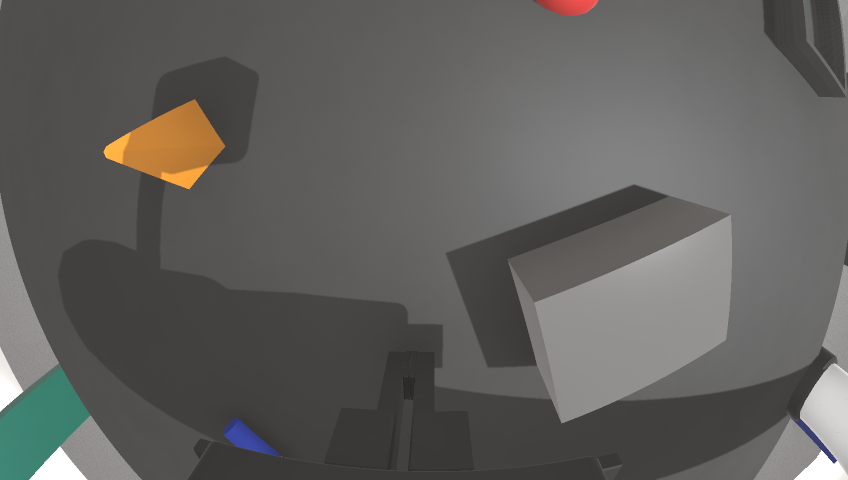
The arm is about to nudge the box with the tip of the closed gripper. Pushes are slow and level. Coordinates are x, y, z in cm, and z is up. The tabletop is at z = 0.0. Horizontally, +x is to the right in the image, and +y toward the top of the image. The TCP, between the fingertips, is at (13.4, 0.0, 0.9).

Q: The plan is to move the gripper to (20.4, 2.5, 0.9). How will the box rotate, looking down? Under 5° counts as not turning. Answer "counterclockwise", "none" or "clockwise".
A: none

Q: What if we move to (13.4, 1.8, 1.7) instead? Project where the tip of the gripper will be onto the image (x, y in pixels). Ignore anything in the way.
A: (410, 339)
